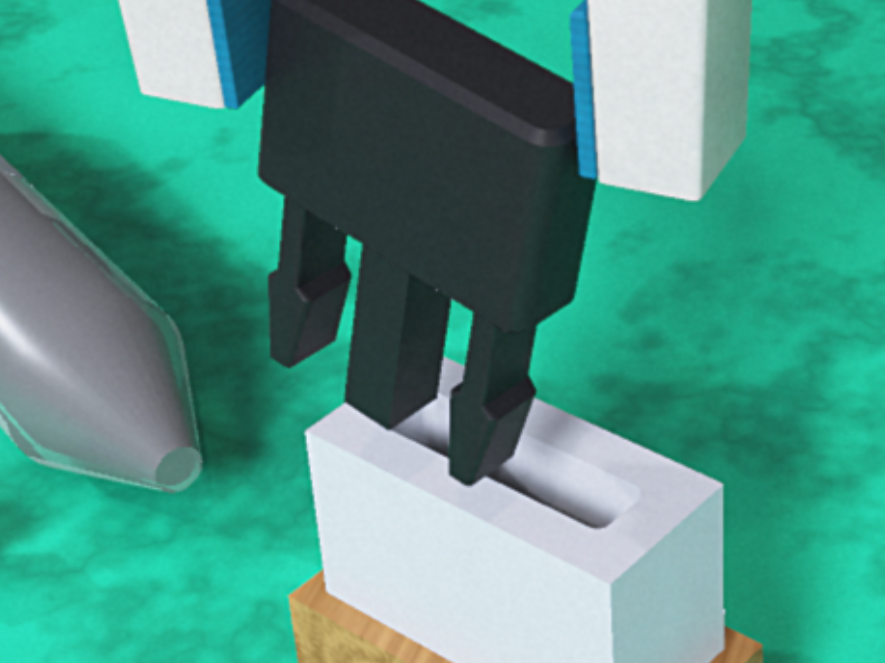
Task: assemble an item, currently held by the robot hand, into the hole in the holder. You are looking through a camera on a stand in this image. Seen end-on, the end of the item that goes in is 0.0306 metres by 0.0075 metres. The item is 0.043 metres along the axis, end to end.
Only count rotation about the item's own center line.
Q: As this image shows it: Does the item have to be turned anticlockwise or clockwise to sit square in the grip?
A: anticlockwise
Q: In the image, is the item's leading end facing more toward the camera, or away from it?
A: away
